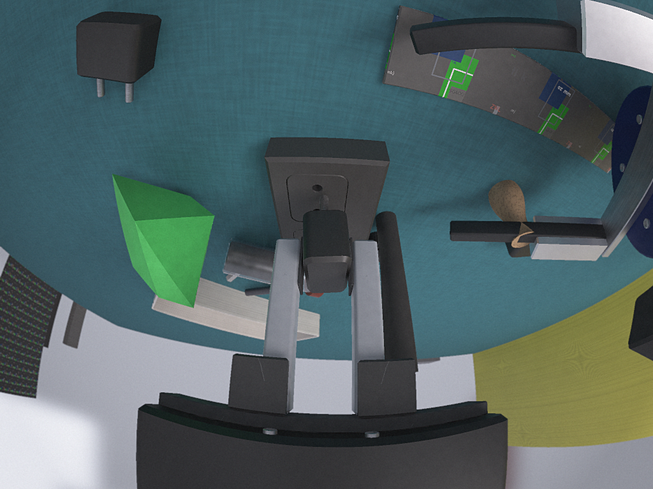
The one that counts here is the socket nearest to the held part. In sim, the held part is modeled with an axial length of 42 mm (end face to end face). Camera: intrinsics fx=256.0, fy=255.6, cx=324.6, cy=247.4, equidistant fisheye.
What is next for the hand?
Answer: Tilt the held part's tail end 4 deg to the left, pivoting on its tip. Shift the held part 4 mm to the left and 5 mm nearer to the camera. Then guide it straight in.

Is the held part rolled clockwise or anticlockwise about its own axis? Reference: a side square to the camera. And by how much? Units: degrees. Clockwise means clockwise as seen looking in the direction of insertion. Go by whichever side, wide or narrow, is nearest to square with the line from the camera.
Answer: clockwise, 1 deg
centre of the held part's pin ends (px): (323, 208)
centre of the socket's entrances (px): (317, 200)
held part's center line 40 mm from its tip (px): (327, 274)
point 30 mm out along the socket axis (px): (314, 248)
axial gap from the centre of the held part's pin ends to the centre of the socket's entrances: 1 mm
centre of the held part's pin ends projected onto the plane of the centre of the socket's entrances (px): (323, 206)
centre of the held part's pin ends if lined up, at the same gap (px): (317, 202)
